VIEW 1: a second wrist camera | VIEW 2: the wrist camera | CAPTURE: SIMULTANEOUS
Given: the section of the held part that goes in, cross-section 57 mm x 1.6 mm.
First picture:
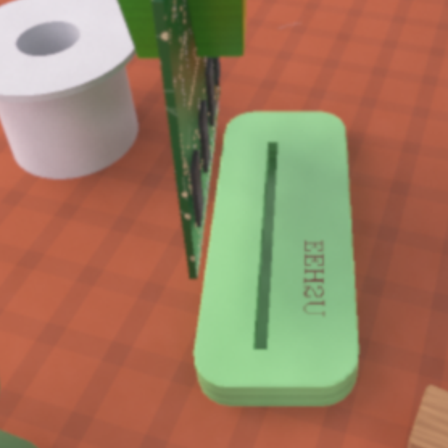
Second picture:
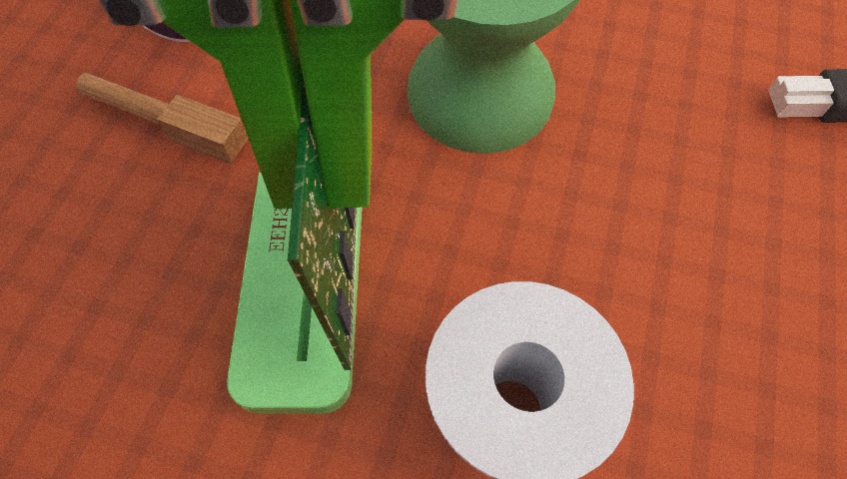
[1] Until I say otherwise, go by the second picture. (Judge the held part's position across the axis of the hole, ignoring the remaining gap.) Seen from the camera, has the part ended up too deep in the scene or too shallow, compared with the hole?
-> Too shallow
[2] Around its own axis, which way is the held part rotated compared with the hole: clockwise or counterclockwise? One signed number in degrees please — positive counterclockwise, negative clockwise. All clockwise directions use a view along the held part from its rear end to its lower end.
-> 1
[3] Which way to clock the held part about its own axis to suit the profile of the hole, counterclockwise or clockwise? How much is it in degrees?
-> clockwise, 1°
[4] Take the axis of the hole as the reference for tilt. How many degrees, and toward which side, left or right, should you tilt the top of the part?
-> 2 degrees, right
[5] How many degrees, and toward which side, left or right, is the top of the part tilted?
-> 2 degrees, left
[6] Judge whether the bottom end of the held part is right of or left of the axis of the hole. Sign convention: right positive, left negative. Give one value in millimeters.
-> 10.1
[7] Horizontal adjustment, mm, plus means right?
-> -10.1 mm
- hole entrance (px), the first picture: (267,230)
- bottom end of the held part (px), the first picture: (207,172)
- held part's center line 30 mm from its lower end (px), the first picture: (196,60)
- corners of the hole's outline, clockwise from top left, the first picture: (267,141), (278,141), (267,349), (252,349)
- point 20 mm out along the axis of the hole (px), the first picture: (263,166)
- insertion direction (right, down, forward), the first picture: [0.01, 0.78, 0.63]
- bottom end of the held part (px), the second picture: (351,263)
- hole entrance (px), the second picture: (311,260)
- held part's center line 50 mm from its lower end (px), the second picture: (316,148)
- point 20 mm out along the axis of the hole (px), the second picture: (298,225)
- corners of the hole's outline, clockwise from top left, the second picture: (315,174), (324,174), (306,361), (296,361)
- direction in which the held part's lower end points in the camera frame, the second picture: [0.03, 0.47, 0.88]
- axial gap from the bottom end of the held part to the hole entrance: 11.9 mm
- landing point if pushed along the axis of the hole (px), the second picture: (356,281)
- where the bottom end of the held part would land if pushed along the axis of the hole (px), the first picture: (212,208)
